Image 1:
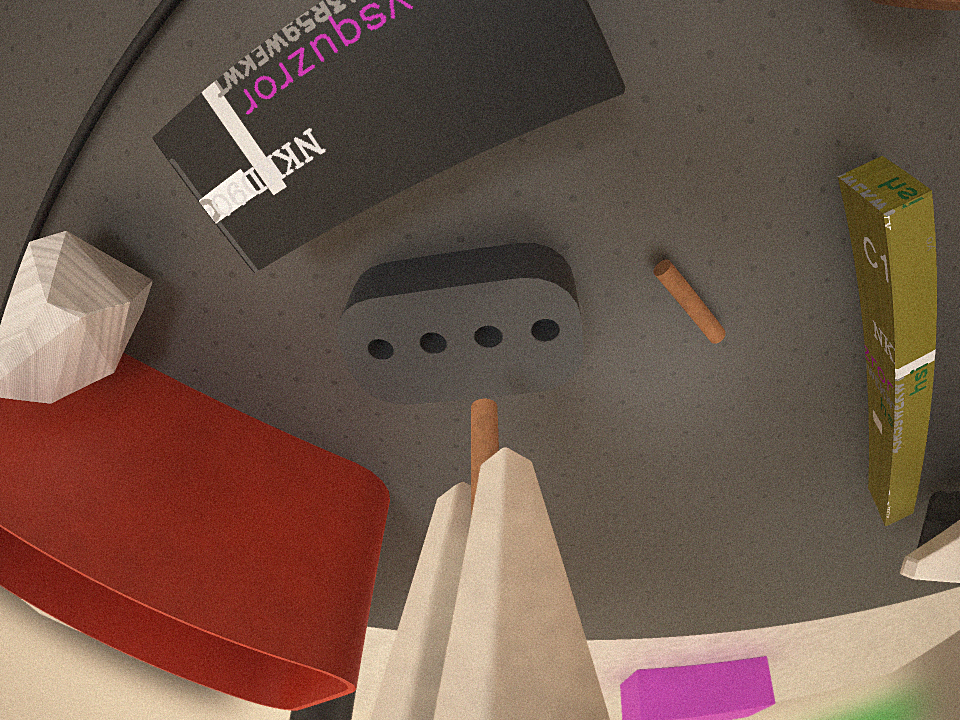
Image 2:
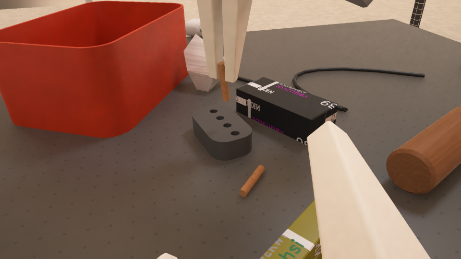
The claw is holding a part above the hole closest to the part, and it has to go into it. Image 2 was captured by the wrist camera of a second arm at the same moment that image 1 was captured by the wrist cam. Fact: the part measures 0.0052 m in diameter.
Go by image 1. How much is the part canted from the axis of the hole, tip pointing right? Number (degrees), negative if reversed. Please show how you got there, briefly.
Tip at [484, 406]
10 mm back along its center line: [485, 448]
If it were straight, that would be at [481, 445]
The difference has a component of 3.5 px right
At about 5.35 px/mm, that's 3.5 / 5.35 = 0.7 mm
Its rear end leans asin(0.7 / 10) = 4° that way, so its tip points left
Final answer: -4
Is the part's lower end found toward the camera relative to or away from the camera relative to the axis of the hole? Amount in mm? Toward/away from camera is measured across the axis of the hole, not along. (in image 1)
Away, 0.1 mm
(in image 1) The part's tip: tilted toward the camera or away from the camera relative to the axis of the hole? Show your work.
Tip at [484, 406]
10 mm back along its center line: [485, 448]
If it were straight, that would be at [481, 445]
The difference has a component of 3.7 px away from the camera
At about 3.41 px/mm, that's 3.7 / 3.41 = 1.1 mm
Its rear end leans asin(1.1 / 10) = 6° that way, so its tip points toward the camera
Final answer: Toward
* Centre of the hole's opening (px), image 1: [488, 337]
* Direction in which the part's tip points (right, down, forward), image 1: [-0.01, -0.73, 0.68]
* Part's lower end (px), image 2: [226, 99]
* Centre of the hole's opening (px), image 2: [227, 125]
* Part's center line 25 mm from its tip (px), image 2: [222, 68]
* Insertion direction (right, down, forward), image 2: [0.02, 0.86, 0.52]
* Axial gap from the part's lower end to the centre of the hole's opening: 22.4 mm
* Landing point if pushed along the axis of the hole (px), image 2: [227, 125]
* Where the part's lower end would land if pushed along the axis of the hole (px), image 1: [488, 337]
